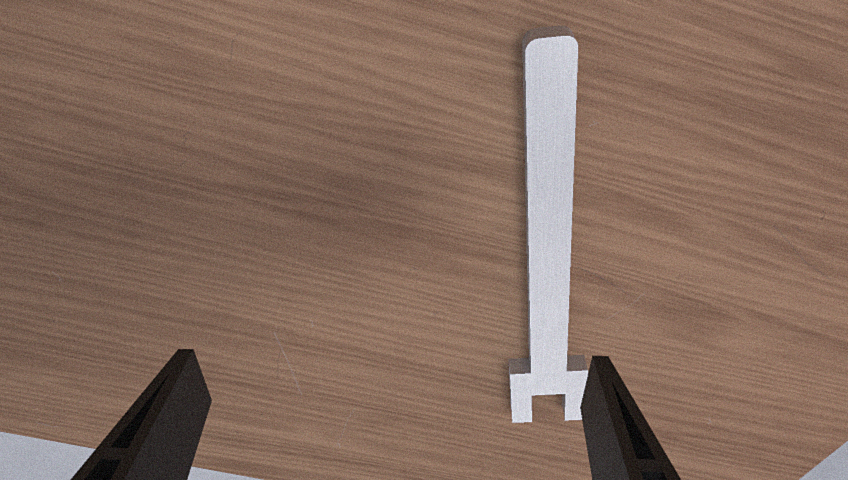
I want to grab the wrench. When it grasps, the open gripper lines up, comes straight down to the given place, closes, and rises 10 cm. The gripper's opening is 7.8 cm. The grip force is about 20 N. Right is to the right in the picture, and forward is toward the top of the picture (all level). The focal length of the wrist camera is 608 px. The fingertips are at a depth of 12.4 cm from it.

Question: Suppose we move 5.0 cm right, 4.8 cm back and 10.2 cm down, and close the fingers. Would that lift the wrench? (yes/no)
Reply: yes
